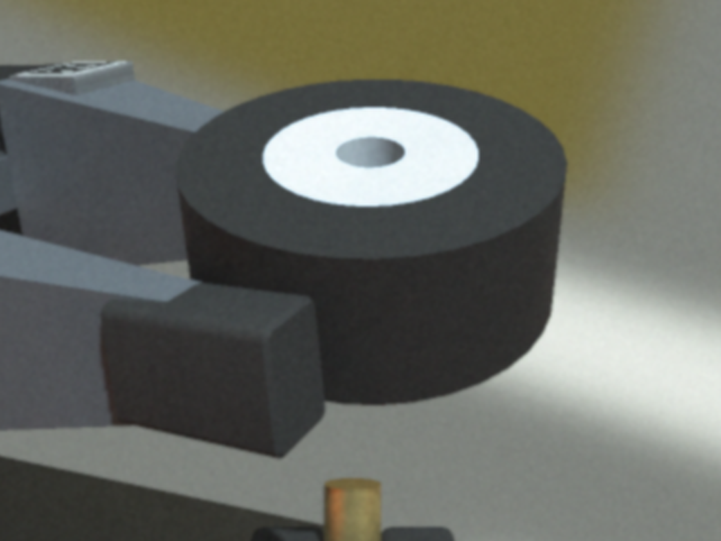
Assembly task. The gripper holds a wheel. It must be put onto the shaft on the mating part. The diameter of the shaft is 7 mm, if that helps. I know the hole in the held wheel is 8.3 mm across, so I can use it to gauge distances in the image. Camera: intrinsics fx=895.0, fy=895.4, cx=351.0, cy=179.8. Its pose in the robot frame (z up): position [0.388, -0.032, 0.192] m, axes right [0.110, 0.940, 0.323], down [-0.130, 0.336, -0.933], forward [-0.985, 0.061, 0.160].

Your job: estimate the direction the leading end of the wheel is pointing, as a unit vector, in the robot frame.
[-0.58, 0.35, -0.74]
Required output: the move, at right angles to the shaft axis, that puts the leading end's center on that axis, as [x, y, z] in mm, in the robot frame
[2.4, -2.7, -0.9]
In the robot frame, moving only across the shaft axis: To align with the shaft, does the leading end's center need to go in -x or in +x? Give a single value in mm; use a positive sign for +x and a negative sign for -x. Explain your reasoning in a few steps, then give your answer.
Move right ≈ -2.5 mm, along [0.12, 0.94, 0.32]
Move away from the camera ≈ -2.7 mm, along [-0.99, 0.12, 0.04]
x: -2.5 × 0.12 + -2.7 × -0.99 = 2.4 mm
=> 2.4
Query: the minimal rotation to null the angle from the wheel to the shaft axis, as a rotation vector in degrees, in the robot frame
[-5, -34, -12]
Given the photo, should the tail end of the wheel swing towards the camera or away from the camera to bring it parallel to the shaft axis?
Away
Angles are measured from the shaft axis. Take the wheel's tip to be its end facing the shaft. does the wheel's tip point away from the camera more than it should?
yes
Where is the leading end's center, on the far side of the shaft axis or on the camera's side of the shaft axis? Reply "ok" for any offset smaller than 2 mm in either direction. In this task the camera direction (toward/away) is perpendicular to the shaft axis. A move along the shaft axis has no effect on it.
Far side
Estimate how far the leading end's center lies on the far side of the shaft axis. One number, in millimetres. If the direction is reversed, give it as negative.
2.7
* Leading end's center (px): (372, 286)
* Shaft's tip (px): (352, 483)
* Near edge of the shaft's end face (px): (352, 489)
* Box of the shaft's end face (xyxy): [324, 477, 381, 489]
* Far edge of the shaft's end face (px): (353, 477)
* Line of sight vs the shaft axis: 79°
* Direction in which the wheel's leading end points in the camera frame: [0.02, 0.88, 0.48]
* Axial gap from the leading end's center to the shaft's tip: 23.8 mm
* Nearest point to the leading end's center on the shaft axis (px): (352, 286)
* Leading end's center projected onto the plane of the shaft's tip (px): (373, 479)
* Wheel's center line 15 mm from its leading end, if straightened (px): (372, 170)
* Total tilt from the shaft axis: 36°
